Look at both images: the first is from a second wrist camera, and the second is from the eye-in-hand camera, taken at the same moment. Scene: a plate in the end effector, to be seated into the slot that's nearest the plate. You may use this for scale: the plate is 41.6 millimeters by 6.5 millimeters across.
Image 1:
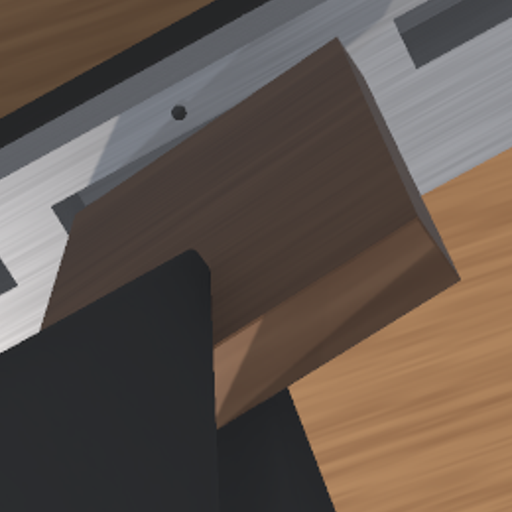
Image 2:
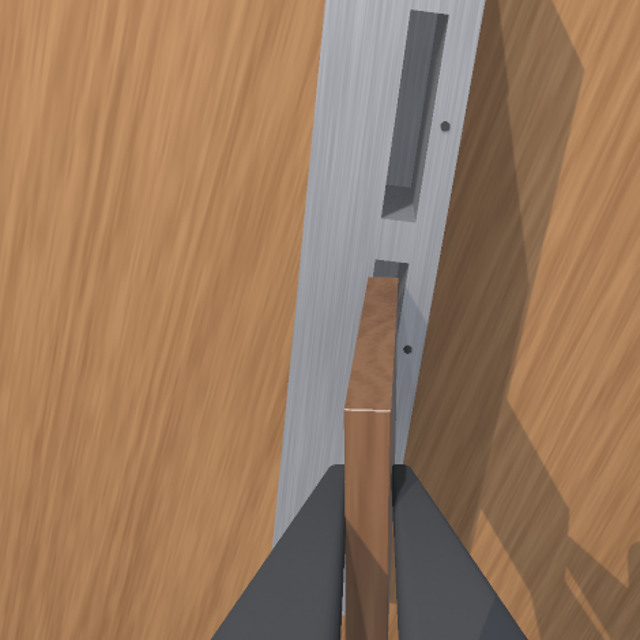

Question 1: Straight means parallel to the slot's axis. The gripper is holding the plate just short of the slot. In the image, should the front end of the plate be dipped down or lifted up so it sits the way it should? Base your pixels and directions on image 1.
down
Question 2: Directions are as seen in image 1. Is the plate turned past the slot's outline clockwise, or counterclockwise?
counterclockwise
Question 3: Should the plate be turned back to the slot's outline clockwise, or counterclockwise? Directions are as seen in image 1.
clockwise
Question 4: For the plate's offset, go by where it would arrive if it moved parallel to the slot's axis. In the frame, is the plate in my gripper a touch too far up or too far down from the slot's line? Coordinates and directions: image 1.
up
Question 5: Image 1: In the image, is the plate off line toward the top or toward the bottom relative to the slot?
Toward the top
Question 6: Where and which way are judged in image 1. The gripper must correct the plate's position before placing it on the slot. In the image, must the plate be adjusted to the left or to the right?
To the left
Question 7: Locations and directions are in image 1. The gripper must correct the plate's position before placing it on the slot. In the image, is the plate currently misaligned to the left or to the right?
To the right
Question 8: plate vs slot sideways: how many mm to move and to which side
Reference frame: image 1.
1.7 mm, left
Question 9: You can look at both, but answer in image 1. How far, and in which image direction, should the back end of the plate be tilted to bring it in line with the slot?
4° to the right
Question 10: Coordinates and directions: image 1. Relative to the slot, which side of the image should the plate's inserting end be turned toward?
Left
